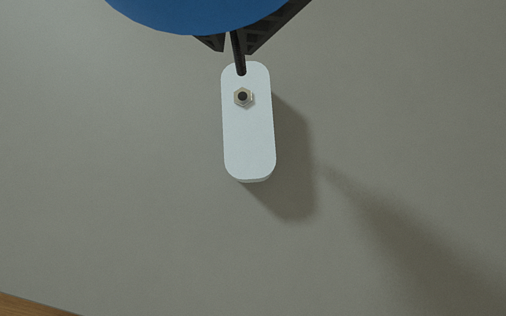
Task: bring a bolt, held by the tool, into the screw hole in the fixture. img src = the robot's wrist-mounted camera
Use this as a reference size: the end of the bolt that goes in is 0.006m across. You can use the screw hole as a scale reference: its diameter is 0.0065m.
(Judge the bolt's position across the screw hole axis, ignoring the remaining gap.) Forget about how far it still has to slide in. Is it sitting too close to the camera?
No
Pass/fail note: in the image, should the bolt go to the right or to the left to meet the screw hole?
To the left
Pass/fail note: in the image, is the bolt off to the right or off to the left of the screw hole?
Off to the right
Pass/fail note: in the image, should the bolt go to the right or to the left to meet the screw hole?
To the left
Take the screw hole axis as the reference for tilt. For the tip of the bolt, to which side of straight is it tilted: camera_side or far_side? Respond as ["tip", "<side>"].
["tip", "camera_side"]
